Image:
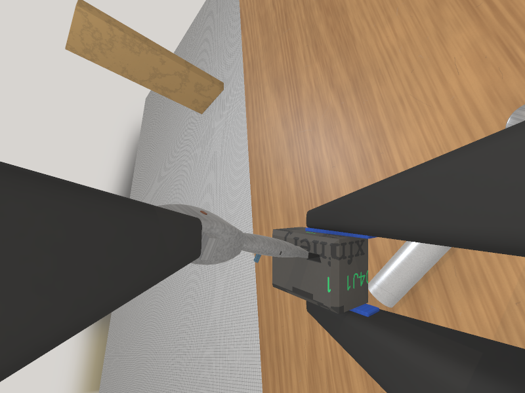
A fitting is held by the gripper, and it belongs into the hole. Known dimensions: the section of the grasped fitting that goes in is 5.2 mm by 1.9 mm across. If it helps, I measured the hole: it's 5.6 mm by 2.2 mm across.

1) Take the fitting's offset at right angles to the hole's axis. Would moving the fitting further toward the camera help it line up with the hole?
Yes

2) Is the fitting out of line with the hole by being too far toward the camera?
No

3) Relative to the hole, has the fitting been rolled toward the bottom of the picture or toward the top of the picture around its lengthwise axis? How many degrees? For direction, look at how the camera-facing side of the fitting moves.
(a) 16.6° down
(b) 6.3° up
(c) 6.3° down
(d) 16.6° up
a

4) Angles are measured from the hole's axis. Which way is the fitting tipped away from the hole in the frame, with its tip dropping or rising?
dropping

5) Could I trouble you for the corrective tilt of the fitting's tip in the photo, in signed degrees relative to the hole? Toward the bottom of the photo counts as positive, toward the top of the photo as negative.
-10.4°

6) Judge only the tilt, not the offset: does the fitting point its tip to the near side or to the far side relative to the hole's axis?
far side

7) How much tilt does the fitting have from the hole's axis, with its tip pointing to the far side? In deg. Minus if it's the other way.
13.4

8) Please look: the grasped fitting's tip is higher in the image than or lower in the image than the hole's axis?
higher

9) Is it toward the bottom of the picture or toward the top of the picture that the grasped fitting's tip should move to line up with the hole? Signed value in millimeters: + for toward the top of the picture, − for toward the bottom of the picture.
-2.2

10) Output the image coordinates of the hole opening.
[313, 257]

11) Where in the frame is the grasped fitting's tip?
[303, 251]

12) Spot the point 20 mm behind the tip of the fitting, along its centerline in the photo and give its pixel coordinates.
[260, 244]

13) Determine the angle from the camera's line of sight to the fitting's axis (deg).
34.2°

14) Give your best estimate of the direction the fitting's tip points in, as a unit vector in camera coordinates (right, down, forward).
[0.67, 0.24, 0.71]

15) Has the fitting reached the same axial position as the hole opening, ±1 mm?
yes

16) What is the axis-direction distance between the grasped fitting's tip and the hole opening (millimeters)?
0.5 mm

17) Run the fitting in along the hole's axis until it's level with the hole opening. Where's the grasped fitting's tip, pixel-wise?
[304, 251]

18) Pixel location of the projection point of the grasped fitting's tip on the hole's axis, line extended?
[312, 257]

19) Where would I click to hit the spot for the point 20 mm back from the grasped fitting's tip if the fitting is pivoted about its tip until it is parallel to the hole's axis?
[250, 260]
